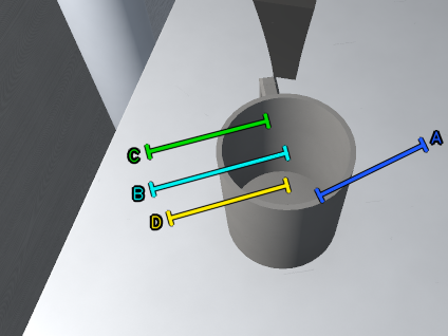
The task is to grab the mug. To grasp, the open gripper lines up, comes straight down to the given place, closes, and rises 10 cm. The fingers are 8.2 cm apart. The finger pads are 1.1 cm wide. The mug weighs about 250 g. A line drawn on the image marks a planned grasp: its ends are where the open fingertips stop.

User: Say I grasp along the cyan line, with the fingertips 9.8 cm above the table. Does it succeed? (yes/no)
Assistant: no
